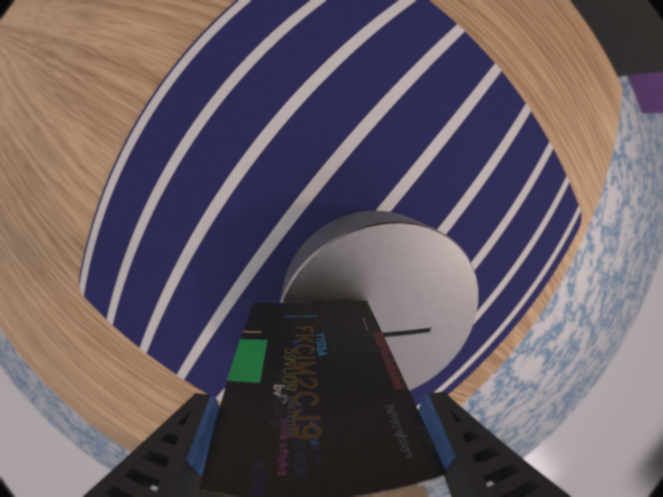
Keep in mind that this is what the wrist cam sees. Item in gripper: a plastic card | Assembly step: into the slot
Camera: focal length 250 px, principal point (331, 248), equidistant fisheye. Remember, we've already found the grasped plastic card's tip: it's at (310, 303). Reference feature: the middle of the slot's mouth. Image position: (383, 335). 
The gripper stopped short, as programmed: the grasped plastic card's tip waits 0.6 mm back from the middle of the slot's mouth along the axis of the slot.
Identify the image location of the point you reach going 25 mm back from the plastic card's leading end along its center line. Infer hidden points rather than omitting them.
(312, 335)
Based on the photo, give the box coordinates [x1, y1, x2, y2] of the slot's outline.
[330, 327, 431, 340]
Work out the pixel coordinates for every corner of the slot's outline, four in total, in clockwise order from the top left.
(330, 335), (431, 327), (430, 332), (330, 340)
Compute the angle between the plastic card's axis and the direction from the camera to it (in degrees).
30
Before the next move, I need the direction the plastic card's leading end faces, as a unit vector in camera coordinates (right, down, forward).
[-0.10, -0.30, 0.95]
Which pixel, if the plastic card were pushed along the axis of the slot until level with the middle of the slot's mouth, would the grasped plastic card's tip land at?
(310, 302)
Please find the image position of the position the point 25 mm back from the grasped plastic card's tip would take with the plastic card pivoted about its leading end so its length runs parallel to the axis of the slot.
(311, 334)
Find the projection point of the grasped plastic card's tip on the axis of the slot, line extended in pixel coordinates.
(383, 335)
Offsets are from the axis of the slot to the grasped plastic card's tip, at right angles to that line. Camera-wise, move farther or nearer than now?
Farther
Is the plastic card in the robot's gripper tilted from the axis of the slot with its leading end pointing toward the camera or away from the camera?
Toward
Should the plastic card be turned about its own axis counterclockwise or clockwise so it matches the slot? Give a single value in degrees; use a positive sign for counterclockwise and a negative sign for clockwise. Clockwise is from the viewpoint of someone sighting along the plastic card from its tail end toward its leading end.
0
